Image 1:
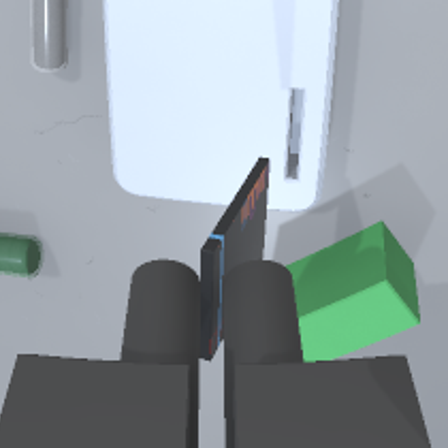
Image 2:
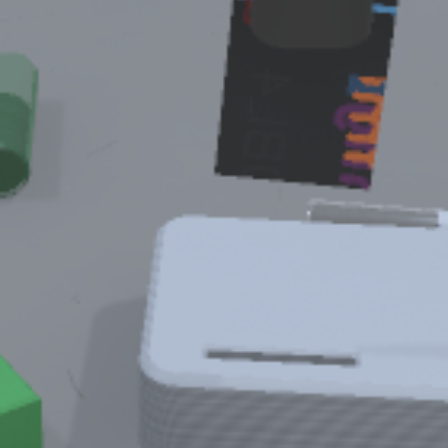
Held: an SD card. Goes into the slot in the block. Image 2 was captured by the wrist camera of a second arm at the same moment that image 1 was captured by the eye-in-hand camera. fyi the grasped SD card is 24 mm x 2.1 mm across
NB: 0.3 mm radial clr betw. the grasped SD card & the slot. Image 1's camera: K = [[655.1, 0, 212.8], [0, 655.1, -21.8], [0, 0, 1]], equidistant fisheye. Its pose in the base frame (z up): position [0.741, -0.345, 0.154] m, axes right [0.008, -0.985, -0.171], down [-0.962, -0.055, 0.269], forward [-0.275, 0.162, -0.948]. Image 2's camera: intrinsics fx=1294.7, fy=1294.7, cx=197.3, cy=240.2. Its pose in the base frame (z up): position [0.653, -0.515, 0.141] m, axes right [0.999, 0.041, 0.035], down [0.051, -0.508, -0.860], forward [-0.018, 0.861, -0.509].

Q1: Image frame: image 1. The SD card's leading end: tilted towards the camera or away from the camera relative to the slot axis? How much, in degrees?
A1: 2° away
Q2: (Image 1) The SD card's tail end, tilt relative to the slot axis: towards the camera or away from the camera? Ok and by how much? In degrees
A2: 2° towards
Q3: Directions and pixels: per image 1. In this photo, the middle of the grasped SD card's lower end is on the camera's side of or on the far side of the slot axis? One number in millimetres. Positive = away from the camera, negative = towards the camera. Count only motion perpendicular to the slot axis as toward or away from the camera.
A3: 0.7
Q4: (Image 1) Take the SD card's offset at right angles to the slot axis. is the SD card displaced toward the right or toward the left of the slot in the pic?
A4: toward the left
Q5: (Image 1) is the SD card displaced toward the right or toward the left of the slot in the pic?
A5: toward the left
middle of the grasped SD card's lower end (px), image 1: [261, 209]
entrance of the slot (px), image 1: [294, 137]
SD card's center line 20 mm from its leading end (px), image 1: [229, 267]
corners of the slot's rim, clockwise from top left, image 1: [291, 90], [303, 90], [296, 180], [286, 179]
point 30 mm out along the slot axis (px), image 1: [285, 210]
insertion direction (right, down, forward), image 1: [0.17, -0.27, 0.95]
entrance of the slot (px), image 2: [281, 355]
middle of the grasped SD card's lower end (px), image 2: [291, 180]
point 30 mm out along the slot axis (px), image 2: [294, 193]
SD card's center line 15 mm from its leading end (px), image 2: [303, 86]
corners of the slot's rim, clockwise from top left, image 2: [206, 346], [356, 354], [357, 364], [206, 356]
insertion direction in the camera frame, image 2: [-0.04, 0.86, 0.51]
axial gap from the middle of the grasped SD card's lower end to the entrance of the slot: 29.8 mm
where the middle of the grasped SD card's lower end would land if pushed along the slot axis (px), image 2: [278, 338]
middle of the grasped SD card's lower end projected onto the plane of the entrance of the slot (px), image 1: [275, 137]
